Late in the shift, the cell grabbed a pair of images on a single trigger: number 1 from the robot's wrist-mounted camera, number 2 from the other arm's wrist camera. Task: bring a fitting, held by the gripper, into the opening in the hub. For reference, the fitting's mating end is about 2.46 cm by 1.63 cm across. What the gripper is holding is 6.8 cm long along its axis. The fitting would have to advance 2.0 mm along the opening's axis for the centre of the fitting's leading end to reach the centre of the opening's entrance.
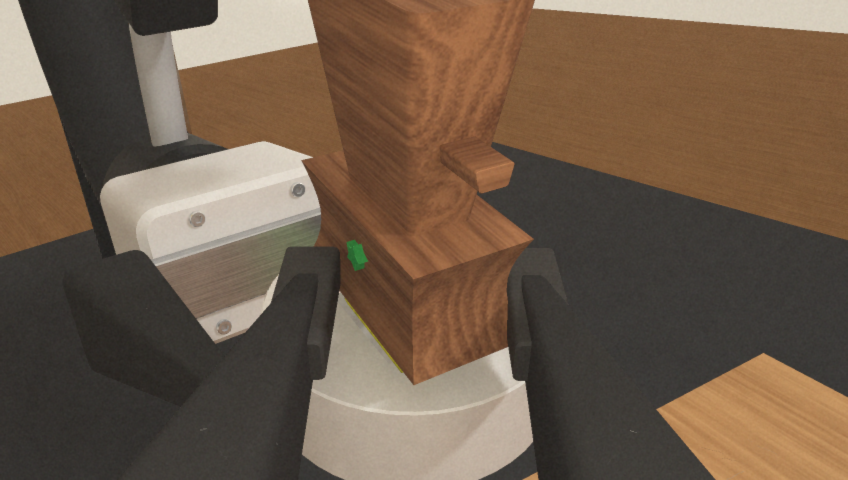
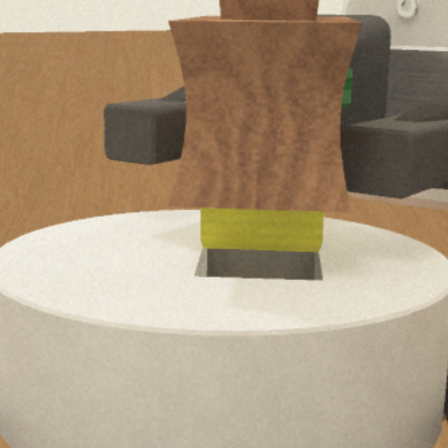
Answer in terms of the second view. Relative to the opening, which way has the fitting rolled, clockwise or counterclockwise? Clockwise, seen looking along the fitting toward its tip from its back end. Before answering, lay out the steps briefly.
Across its tip, its midline runs from [211, 228] to [318, 232]
Matched to the opening, that would run from [211, 228] to [318, 231]
So it's rolled about 2° clockwise
Answer: Clockwise
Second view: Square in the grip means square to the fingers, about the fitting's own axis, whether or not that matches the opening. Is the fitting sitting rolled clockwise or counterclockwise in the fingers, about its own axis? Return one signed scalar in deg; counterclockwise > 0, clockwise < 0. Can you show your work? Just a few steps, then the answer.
Across its tip, its midline runs from [211, 228] to [318, 232]
Square in the fingers, that would run from [221, 223] to [310, 238]
So it's rolled about 30° counterclockwise
Answer: +30
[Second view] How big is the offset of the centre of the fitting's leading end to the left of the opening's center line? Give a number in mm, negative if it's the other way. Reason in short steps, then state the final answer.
Tip at [264, 230], opening at [260, 254]
Gap along the axis ≈ 2.0 mm
Pushed straight in, it lands at [264, 243]
Its miss has a component of 3.8 px right
Scale that way ≈ 6.97 px/mm
Offset = 3.8 / 6.97 = 0.5 mm
Answer: -0.5
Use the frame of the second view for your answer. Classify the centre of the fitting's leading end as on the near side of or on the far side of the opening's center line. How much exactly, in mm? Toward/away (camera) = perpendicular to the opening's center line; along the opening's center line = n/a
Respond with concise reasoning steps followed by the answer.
The second view: tip at [264, 230], opening at [260, 254]
The first view: tip at [407, 324], opening at [394, 314]
Let g be the gap along the axis, d the offset away from the second view's camera, and s the offset to the right in the second view
s ≈ 0.6 mm
In the second view it looks 3.5 mm out along the axis: 0.97 g + 0.25 d = 3.5
In the first view it looks -2.1 mm out along the axis: 0.78 g - 0.55 d - 0.31 s = -2.1
Solving: g = 2.0 mm, d = 6.3 mm
Answer: 6.3 mm to the far side
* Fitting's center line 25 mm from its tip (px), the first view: [407, 217]
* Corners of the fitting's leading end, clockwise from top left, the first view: [347, 304], [412, 282], [472, 345], [401, 373]
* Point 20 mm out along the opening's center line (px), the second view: [264, 109]
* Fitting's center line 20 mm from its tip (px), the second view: [269, 90]
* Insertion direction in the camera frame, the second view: [-0.01, 0.95, 0.32]
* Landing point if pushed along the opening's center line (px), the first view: [407, 331]
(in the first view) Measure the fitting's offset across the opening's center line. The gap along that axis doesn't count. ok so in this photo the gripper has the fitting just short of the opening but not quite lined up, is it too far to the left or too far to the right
too far to the right
